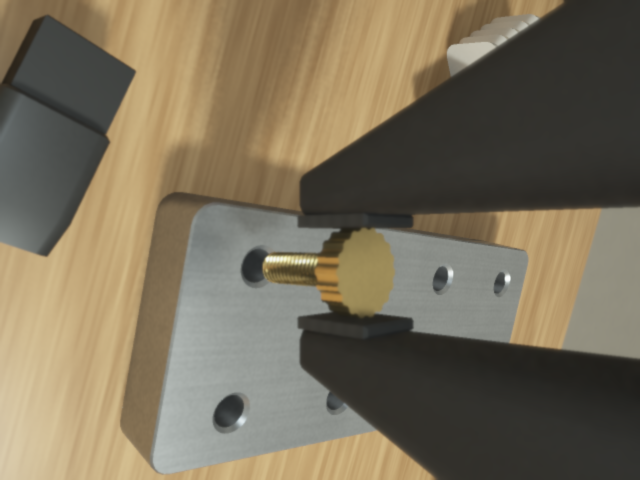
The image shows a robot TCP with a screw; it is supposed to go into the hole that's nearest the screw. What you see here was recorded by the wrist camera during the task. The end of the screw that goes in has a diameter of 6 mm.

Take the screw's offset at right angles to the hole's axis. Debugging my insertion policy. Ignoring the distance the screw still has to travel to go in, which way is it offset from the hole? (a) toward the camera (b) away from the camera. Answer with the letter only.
a
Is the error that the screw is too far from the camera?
No
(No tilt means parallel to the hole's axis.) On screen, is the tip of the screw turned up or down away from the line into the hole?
down
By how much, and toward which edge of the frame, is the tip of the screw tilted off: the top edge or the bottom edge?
12° toward the bottom edge
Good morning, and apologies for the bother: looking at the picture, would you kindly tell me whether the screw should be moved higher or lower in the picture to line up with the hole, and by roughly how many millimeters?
Lower, by 1.0 mm
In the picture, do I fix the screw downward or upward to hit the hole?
Fix it downward in the picture.
